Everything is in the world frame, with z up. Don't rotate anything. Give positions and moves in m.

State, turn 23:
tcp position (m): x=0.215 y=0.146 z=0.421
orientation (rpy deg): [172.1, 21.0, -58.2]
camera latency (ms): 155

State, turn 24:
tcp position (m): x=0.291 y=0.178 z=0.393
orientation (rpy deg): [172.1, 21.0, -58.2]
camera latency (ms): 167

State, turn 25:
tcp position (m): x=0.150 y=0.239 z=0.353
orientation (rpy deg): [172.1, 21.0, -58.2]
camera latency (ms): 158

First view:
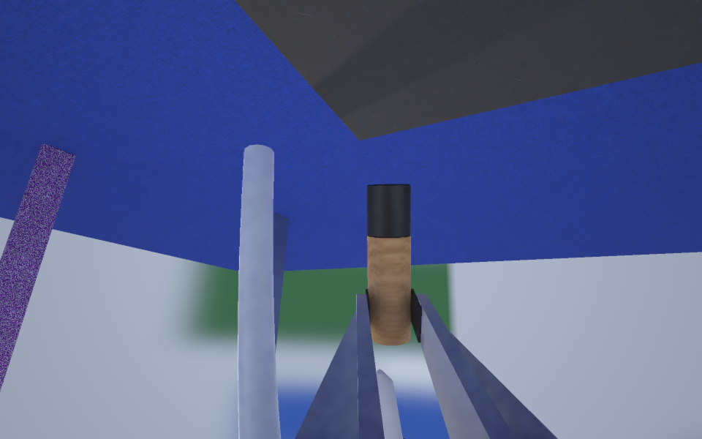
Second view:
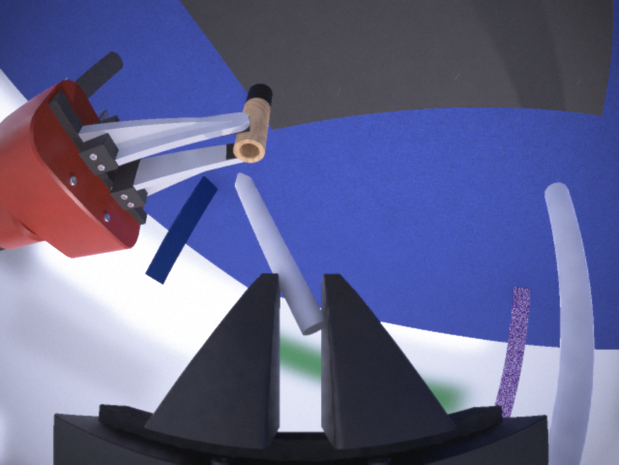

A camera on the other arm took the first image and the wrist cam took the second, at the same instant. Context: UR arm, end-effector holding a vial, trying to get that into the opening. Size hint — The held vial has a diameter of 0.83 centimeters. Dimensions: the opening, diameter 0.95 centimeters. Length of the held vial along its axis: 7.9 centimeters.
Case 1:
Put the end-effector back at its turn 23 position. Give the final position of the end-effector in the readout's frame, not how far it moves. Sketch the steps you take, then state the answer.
Now at x=0.150 y=0.239 z=0.353
Move by x=0.065 y=-0.093 z=0.068
x: 0.150 + 0.065 = 0.215
y: 0.239 - 0.093 = 0.146
z: 0.353 + 0.068 = 0.421
Final answer: x=0.215 y=0.146 z=0.421
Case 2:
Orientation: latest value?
[172.1, 21.0, -58.2]
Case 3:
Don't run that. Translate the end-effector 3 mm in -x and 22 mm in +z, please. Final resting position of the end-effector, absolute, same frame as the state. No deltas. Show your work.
Now at x=0.150 y=0.239 z=0.353
Move by x=-0.003 y=0.000 z=0.022
x: 0.150 - 0.003 = 0.147
y: 0.239 + 0.000 = 0.239
z: 0.353 + 0.022 = 0.375
Final answer: x=0.147 y=0.239 z=0.375
